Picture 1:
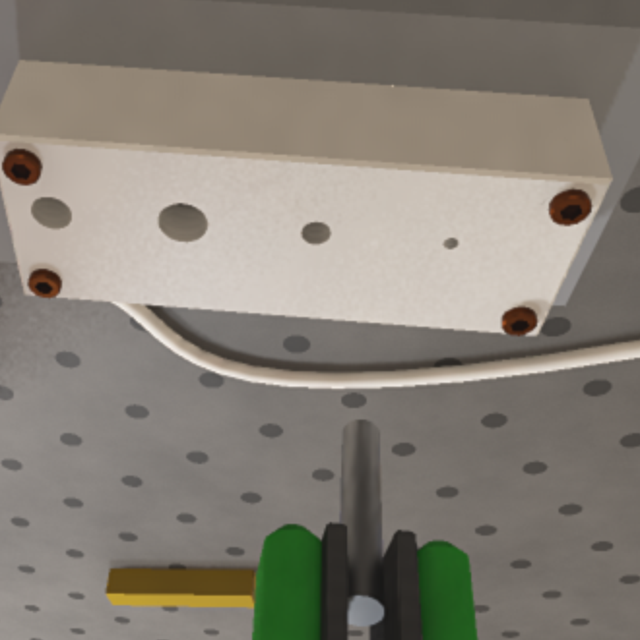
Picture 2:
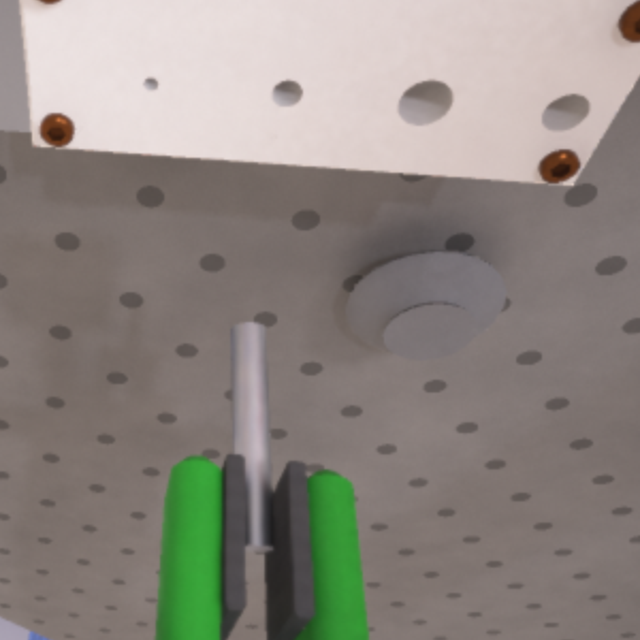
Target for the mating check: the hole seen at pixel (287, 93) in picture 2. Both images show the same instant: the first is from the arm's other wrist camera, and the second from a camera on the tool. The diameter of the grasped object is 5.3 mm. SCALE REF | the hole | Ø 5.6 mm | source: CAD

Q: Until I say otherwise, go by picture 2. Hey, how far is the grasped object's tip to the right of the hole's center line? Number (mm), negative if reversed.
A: -7.8

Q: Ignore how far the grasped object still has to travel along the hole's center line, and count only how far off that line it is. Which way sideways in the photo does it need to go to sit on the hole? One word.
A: right

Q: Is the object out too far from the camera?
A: Yes

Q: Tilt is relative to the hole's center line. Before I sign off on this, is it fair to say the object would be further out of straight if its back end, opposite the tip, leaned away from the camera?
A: Yes

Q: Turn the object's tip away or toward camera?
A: away

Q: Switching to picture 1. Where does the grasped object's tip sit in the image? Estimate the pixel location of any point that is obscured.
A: (360, 433)

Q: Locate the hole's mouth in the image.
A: (316, 233)

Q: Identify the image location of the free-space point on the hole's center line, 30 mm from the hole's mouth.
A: (312, 356)

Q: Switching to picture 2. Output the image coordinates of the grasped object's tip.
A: (248, 329)

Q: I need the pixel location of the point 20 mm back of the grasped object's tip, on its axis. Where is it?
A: (252, 461)

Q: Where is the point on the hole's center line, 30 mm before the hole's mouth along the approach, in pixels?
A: (295, 203)

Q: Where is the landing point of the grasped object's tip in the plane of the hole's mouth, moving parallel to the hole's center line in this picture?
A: (245, 126)

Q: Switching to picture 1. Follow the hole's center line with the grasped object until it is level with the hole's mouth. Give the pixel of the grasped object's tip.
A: (357, 203)

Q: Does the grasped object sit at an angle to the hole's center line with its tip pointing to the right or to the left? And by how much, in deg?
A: 1 degree right
